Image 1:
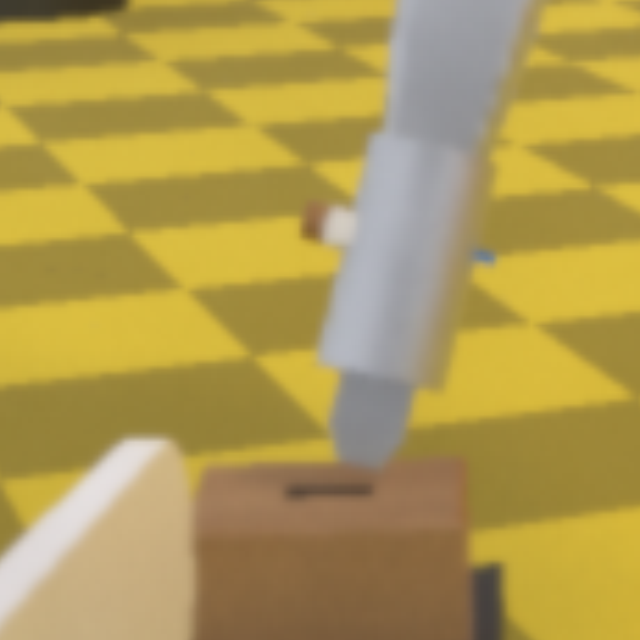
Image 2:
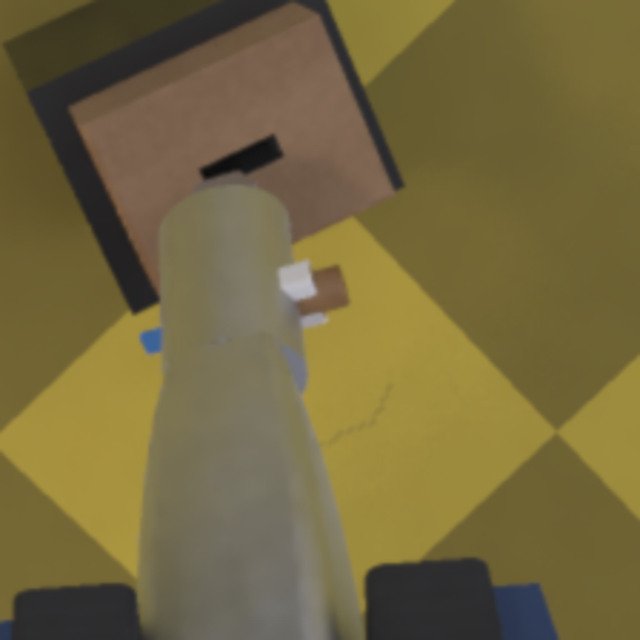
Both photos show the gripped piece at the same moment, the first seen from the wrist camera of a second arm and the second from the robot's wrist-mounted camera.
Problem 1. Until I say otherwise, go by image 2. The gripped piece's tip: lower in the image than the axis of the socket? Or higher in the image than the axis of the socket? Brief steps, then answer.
Tip at (219, 180), socket at (241, 162)
Gap along the axis ≈ 1.6 mm
Pushed straight in, it lands at (215, 175)
Its miss has a component of 11.4 px toward the bottom of the picture
Scale that way ≈ 15.86 px/mm
Offset = 11.4 / 15.86 = 0.7 mm
So: lower

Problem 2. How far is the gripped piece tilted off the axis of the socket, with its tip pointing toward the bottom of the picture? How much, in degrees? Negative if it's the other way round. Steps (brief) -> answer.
Tip at (219, 180)
30 mm back along its center line: (245, 526)
If it were straight, that would be at (330, 307)
The difference has a component of 232.5 px toward the bottom of the picture
At about 20.13 px/mm, that's 232.5 / 20.13 = 11.5 mm
Its tail end leans asin(11.5 / 30) = 23° that way, so its tip points toward the top of the picture
So: -23

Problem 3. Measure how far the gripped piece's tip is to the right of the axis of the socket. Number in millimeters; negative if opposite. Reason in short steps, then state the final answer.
Tip at (219, 180), socket at (241, 162)
Gap along the axis ≈ 1.6 mm
Pushed straight in, it lands at (215, 175)
Its miss has a component of 26.3 px to the left
Scale that way ≈ 15.98 px/mm
Offset = 26.3 / 15.98 = 1.6 mm
So: -1.6

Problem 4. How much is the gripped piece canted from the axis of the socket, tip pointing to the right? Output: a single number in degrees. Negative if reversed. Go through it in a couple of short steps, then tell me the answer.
Tip at (219, 180)
30 mm back along its center line: (245, 526)
If it were straight, that would be at (330, 307)
The difference has a component of 70.9 px to the left
At about 20.86 px/mm, that's 70.9 / 20.86 = 3.4 mm
Its tail end leans asin(3.4 / 30) = 7° that way, so its tip points to the right
So: 7
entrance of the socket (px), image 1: (329, 491)
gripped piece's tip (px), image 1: (358, 464)
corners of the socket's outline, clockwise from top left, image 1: (287, 488), (372, 485), (371, 494), (285, 496)
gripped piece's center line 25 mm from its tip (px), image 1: (457, 58)
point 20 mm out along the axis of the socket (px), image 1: (312, 161)
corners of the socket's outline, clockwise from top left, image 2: (199, 169), (273, 134), (283, 156), (209, 191)
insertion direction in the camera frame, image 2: [-0.15, -0.24, 0.96]
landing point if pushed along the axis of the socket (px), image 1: (359, 490)
